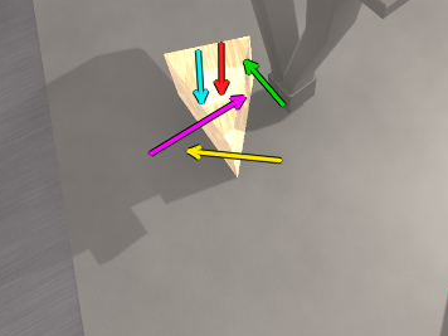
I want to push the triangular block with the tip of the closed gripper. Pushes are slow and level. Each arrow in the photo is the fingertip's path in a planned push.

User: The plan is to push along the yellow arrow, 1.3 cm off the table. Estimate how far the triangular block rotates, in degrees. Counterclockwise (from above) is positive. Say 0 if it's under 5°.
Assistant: -52
